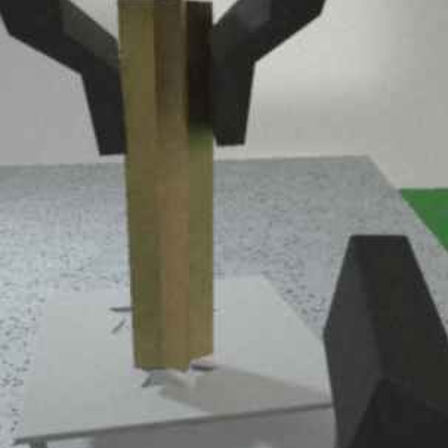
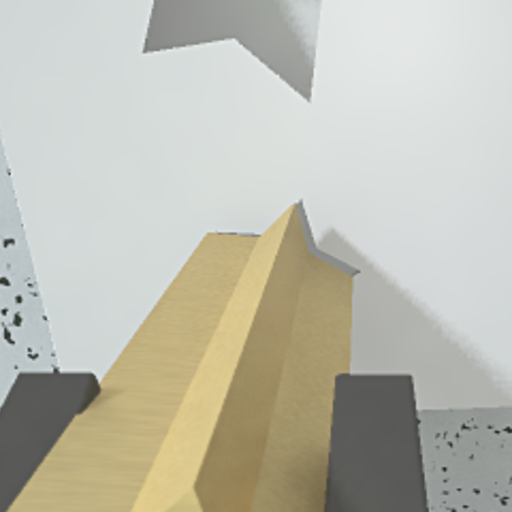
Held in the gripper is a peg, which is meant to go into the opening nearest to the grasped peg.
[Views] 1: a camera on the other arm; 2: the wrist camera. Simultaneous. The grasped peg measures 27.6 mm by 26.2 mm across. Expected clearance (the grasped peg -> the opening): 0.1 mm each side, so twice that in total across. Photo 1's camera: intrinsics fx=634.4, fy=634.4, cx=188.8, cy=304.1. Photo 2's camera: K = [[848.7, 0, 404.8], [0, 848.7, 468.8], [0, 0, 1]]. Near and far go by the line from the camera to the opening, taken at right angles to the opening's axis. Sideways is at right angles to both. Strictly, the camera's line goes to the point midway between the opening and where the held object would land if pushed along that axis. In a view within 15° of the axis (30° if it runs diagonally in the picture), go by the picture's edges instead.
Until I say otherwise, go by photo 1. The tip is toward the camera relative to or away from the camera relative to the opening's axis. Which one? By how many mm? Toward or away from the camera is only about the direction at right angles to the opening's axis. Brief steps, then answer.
Photo 1: tip at (169, 356), opening at (174, 372)
Photo 2: tip at (275, 277), opening at (285, 274)
Let g be the gap along the axis, d the offset away from photo 1's camera, and s the offset to the right in photo 1
s ≈ -1.1 mm
In photo 1 it looks 5.3 mm out along the axis: 0.9 g + 0.44 d = 5.3
In photo 2 it looks 1.3 mm out along the axis: 0.3 g - 0.88 d - 0.38 s = 1.3
Solving: g = 5.5 mm, d = 0.9 mm
=> 0.9 mm away

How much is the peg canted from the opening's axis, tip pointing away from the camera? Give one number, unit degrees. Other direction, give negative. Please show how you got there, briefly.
If it were straight, the peg would be seen about 66° from end-on
It's seen about 66° from end-on
Its tail end leans 66 - 66 = 0°
=> 0

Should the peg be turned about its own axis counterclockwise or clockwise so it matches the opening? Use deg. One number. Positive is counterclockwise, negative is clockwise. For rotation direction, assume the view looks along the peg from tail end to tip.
3

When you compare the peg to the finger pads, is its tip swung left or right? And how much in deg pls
3° left

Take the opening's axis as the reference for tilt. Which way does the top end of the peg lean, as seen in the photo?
Right

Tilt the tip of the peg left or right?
Right
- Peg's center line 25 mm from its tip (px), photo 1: (167, 283)
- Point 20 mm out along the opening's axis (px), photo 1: (170, 315)
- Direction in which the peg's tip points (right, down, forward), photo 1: [0.01, 0.94, 0.33]
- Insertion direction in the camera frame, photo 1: [0.05, 0.94, 0.34]
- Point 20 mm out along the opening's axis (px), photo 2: (271, 306)
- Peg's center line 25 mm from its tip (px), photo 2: (261, 319)
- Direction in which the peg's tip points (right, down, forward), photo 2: [-0.05, -0.47, 0.88]
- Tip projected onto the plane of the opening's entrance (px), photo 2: (279, 269)
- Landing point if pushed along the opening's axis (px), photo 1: (170, 371)

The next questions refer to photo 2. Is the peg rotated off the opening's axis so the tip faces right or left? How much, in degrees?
2° left

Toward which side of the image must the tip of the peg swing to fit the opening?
Right

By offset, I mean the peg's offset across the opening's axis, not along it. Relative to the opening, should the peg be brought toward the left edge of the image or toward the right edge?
It should be brought toward the right edge.
